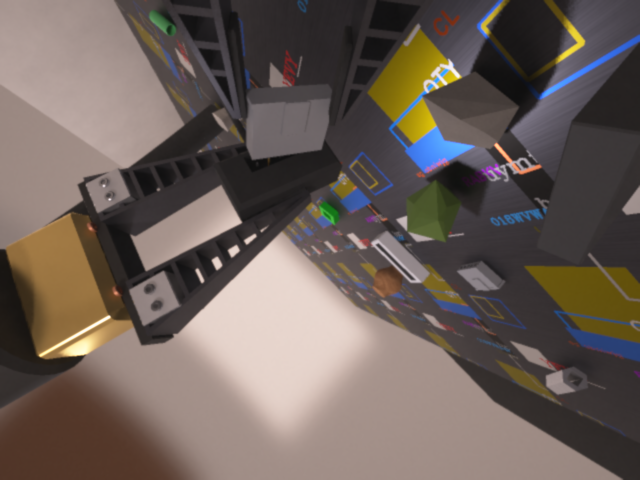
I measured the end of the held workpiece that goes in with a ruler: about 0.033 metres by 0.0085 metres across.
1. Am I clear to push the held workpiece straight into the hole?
No. Tilt the held workpiece's rear end 5° to the left and 11° toward the viewer, pivoting on its leading end. Turn it 9° anticlockwise, as seen from its rear end. Move the held workpiece 2.4 mm to the left and 3.7 mm away from the viewer. Then slide it straight in.
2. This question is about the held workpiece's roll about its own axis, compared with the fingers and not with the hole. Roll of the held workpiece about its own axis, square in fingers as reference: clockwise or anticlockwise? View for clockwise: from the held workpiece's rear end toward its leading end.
Anticlockwise
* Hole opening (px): [279, 152]
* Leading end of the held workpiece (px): [285, 148]
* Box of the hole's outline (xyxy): [243, 133, 314, 172]
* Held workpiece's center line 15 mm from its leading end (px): [288, 120]
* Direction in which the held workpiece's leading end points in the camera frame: [-0.21, 0.51, 0.83]
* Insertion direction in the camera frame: [-0.13, 0.35, 0.93]
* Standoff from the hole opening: 7.8 mm
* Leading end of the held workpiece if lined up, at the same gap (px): [279, 141]
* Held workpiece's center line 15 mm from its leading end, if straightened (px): [285, 124]
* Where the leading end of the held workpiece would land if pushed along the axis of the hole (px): [284, 158]
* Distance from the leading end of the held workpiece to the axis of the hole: 4.4 mm
